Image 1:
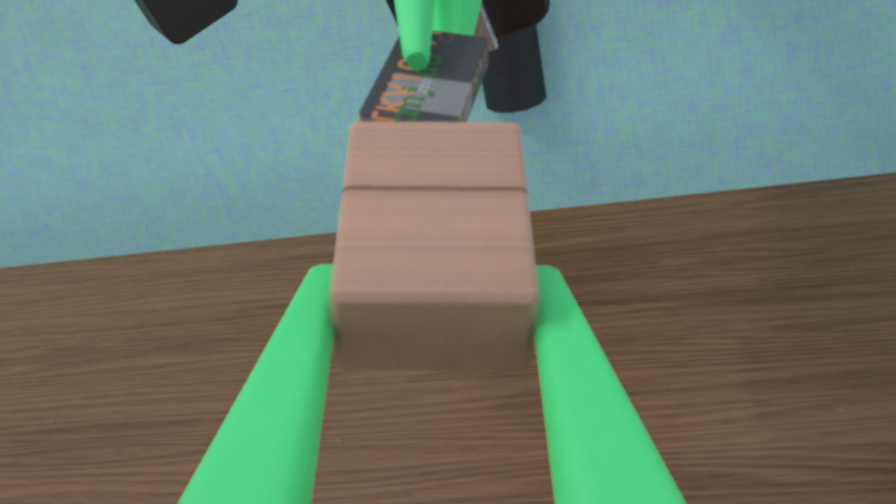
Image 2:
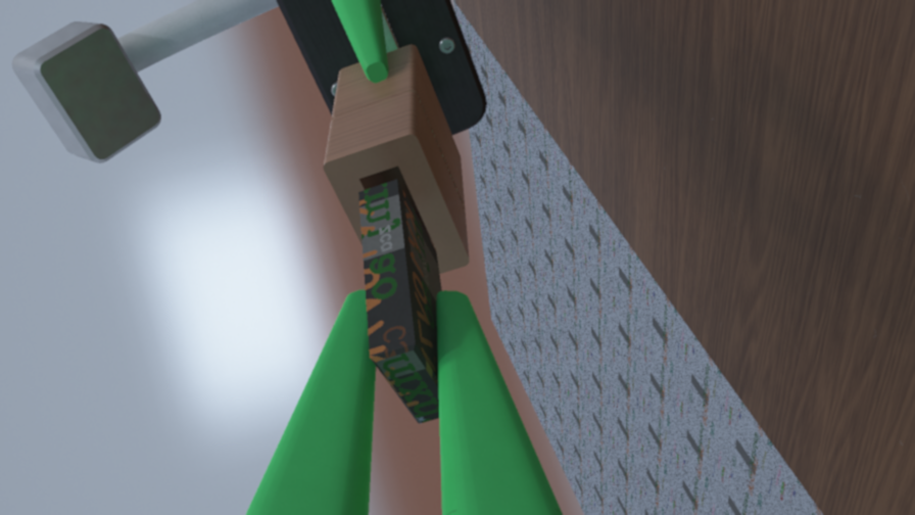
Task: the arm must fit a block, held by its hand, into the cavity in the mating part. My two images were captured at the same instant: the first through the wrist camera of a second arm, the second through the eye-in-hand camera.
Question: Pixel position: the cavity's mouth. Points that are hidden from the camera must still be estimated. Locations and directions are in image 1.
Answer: [435, 162]
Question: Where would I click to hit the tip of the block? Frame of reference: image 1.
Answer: [406, 135]
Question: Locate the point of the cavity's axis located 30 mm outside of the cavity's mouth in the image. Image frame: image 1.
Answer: [435, 77]
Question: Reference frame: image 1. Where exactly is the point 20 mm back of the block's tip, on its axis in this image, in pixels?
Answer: [429, 83]
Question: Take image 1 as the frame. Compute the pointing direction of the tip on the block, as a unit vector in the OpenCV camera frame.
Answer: [-0.22, 0.67, -0.70]
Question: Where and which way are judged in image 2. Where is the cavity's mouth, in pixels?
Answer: [399, 216]
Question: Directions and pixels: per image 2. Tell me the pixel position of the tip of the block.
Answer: [398, 220]
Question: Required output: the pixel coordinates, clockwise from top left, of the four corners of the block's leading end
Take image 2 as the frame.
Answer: [362, 191], [394, 180], [432, 248], [402, 257]
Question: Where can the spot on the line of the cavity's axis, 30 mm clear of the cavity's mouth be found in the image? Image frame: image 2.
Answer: [396, 309]
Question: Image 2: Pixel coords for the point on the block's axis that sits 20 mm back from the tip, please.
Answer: [407, 304]
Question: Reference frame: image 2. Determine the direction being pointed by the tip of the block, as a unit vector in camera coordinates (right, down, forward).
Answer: [-0.12, -0.74, 0.67]
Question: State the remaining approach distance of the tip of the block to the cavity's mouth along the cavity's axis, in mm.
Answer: 11.9 mm
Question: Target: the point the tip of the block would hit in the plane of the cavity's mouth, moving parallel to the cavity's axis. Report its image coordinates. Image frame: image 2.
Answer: [399, 187]
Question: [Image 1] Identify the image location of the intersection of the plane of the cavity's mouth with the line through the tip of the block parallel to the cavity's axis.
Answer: [404, 172]
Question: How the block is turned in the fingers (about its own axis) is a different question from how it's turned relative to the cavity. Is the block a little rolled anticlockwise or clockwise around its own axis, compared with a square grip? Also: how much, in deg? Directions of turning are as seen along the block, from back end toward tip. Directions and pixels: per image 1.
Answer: 21° anticlockwise
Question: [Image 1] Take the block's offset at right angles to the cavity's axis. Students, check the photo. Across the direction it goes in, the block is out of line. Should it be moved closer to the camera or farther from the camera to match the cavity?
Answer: Closer
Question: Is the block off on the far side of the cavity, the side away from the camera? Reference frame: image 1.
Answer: Yes
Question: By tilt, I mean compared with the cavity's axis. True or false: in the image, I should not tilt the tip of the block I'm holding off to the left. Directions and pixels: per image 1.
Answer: True
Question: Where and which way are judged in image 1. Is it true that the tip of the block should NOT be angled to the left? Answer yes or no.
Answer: yes
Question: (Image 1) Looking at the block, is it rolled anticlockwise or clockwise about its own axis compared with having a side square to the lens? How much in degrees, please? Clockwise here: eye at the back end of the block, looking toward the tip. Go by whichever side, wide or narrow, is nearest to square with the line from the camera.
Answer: 20° clockwise
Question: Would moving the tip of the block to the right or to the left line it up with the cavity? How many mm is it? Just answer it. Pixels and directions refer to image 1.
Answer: 6.0 mm right
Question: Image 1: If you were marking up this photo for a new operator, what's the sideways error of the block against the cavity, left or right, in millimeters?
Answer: Left, 6.0 mm
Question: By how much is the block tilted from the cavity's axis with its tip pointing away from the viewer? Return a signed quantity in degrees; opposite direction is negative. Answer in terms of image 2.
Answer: -12
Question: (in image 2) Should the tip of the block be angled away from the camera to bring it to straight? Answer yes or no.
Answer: yes
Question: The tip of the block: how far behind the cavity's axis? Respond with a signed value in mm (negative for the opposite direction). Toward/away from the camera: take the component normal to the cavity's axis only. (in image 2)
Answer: -6.6
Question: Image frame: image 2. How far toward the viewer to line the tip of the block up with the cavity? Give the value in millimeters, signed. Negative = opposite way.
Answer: -6.6
